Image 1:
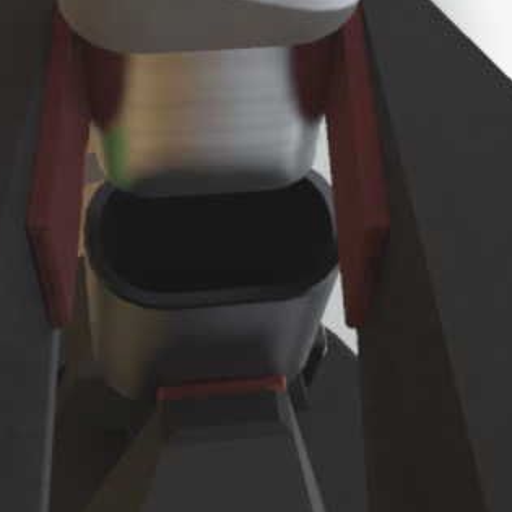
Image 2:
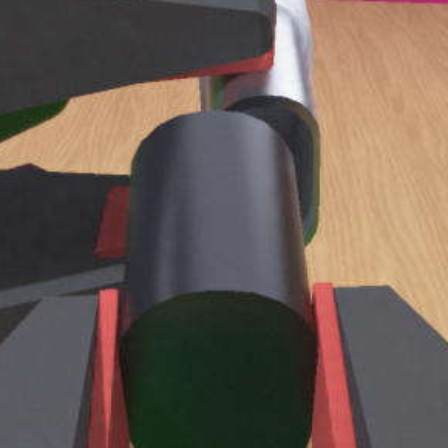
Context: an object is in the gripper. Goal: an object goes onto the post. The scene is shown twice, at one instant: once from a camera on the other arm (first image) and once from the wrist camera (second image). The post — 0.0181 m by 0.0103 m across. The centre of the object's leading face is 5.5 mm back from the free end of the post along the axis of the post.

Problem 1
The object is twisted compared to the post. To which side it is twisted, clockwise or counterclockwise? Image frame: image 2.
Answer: Clockwise
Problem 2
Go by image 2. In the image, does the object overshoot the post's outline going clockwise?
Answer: Yes.
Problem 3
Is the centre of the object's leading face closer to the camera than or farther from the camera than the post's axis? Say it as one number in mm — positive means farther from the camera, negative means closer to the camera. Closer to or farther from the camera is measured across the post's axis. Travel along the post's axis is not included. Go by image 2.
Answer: -0.5
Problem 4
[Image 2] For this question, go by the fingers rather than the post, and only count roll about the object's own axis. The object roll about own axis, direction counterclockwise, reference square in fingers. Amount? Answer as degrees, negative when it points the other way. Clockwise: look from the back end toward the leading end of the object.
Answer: 0
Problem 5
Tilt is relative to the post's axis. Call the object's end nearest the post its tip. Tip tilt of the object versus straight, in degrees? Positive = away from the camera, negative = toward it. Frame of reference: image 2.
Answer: -3°
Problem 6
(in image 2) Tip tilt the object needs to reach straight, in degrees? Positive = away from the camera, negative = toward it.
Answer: +3°
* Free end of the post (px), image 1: x=207, y=139
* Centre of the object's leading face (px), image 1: x=217, y=225
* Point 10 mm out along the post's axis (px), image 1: x=206, y=202
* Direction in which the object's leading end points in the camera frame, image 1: [0.06, -0.57, -0.82]
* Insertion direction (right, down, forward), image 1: [0.01, -0.57, -0.82]
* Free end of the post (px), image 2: x=265, y=184
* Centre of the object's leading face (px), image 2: x=213, y=217
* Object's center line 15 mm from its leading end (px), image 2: x=217, y=335
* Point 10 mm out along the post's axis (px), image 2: x=271, y=248
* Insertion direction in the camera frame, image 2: [-0.01, -0.73, 0.69]
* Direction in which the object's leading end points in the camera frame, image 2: [-0.01, -0.76, 0.65]
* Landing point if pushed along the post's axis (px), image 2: x=212, y=183
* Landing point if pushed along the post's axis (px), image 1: x=218, y=191
